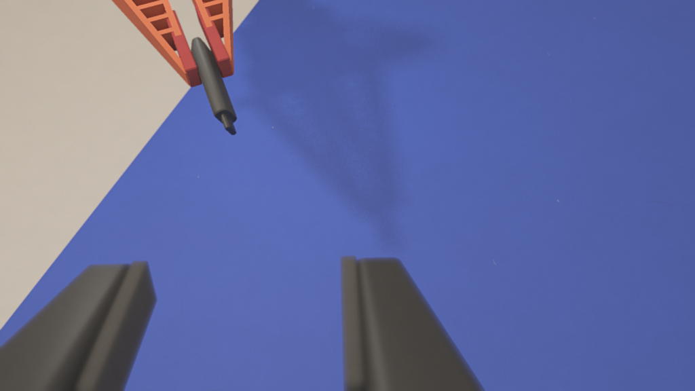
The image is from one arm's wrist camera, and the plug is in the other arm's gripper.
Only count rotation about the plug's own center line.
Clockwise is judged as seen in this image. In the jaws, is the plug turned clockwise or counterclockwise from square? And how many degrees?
19.0 degrees counterclockwise
